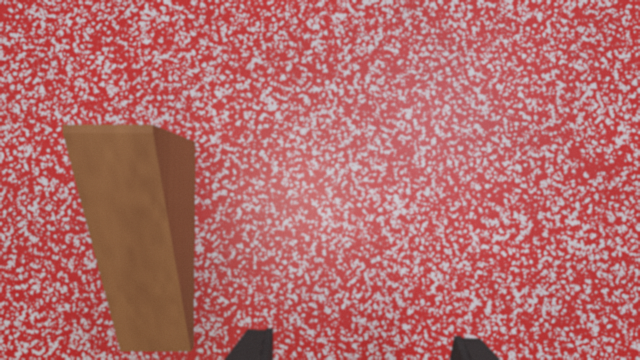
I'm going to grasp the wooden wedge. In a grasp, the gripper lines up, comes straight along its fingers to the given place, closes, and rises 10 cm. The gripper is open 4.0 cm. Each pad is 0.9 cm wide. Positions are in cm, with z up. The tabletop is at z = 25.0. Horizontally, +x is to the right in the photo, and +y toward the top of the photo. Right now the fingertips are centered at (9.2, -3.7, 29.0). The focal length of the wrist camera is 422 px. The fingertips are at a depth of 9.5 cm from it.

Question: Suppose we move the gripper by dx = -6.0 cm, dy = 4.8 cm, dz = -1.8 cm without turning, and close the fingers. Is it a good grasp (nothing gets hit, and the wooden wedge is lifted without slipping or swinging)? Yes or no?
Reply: Yes

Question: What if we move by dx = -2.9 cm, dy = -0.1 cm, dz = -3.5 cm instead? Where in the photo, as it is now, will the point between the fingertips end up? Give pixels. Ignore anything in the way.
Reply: (258, 308)
